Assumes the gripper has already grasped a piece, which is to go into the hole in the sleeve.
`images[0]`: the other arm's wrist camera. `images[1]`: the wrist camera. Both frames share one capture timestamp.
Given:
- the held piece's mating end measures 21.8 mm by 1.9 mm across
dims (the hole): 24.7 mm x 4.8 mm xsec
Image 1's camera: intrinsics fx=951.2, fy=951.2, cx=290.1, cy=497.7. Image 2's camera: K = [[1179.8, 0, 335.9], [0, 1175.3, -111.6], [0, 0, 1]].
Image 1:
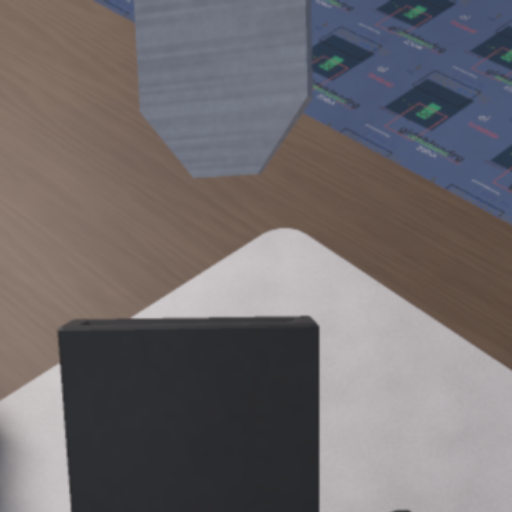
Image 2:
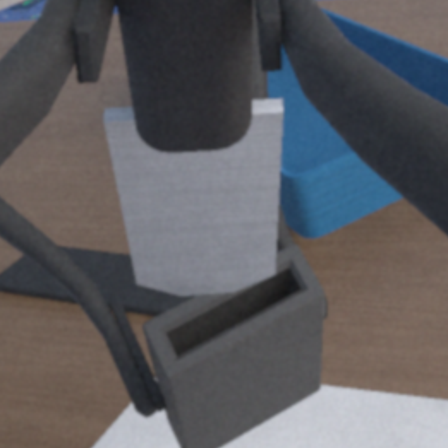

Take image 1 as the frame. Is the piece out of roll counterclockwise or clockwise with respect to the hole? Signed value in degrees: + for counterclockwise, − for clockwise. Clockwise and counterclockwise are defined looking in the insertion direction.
-24
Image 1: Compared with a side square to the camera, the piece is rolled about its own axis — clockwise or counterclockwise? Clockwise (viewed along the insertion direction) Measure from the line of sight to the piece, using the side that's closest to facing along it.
Clockwise
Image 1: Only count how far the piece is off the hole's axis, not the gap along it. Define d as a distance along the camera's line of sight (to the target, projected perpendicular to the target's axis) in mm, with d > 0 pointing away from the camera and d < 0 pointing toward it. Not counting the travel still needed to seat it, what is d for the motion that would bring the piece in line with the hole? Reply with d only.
-1.4
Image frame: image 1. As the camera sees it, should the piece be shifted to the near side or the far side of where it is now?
the near side
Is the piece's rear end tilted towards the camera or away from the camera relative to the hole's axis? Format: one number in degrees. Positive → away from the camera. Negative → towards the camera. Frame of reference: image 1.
3
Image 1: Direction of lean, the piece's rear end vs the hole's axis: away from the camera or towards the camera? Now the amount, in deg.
3° away
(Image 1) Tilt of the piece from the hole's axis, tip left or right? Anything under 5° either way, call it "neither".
neither
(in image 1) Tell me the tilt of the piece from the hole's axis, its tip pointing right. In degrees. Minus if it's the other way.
1
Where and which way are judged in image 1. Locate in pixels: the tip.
[226, 175]
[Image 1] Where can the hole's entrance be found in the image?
[190, 321]
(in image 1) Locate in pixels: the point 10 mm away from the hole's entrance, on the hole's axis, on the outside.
[187, 237]
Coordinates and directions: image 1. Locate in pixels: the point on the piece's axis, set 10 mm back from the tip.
[223, 87]
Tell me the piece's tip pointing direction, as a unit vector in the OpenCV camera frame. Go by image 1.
[0.02, 0.97, 0.22]
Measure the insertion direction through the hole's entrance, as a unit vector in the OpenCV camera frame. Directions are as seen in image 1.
[0.01, 0.96, 0.27]
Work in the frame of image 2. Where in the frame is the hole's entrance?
[234, 308]
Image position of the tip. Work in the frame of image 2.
[207, 291]
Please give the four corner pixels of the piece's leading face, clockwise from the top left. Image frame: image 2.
[181, 290], [233, 286], [233, 292], [181, 296]
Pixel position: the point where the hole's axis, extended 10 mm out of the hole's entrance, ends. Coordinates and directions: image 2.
[232, 286]
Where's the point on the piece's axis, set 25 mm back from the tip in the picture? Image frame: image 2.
[203, 231]
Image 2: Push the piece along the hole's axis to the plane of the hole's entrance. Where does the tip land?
[213, 329]
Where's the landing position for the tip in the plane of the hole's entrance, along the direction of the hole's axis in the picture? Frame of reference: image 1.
[230, 319]
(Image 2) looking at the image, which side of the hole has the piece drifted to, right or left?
left
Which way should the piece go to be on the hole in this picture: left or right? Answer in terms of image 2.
right
